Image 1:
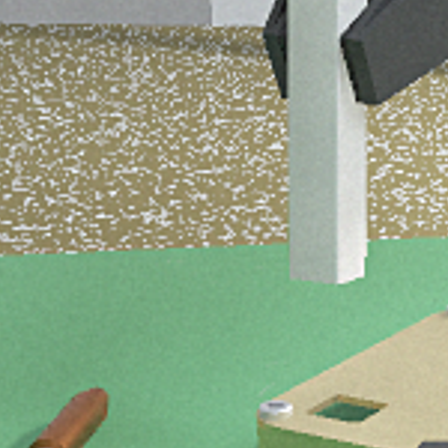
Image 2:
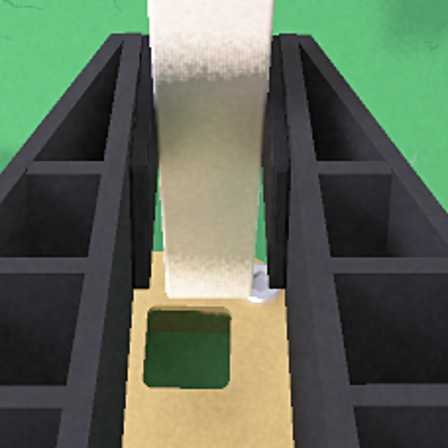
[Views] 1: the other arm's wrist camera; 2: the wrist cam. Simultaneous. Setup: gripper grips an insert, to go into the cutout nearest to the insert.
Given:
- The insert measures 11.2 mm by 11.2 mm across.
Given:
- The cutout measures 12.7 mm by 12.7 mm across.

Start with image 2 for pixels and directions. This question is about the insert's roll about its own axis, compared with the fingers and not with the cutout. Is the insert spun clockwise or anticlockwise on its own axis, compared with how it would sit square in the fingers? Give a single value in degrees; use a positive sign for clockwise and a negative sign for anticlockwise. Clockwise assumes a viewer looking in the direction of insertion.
0
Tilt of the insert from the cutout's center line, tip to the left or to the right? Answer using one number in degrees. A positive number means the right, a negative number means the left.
-1
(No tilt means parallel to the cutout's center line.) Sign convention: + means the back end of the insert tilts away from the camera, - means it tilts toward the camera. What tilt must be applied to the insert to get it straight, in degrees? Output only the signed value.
+4
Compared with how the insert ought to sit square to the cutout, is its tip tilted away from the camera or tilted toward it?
Away from the camera
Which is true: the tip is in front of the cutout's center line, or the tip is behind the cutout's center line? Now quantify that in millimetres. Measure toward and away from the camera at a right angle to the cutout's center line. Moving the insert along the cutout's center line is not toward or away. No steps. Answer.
0.7 mm behind
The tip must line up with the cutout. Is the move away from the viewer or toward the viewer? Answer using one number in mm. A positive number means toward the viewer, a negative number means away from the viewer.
0.7
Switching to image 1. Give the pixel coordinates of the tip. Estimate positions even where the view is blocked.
[327, 276]
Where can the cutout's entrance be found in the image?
[347, 408]
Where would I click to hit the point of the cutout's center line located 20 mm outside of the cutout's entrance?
[346, 314]
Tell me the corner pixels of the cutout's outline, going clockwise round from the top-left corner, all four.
[303, 413], [337, 394], [390, 404], [358, 424]
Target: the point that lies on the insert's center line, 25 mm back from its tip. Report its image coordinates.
[327, 148]
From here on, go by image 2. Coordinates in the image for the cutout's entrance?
[187, 346]
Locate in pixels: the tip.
[209, 257]
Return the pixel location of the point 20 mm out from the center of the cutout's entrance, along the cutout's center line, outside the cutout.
[184, 288]
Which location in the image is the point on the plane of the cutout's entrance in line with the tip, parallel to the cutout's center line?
[211, 340]
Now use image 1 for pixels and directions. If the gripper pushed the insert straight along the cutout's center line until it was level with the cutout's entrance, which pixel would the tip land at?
[329, 407]
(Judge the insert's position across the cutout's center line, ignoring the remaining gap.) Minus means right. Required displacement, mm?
-3.5 mm
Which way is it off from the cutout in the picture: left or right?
Left
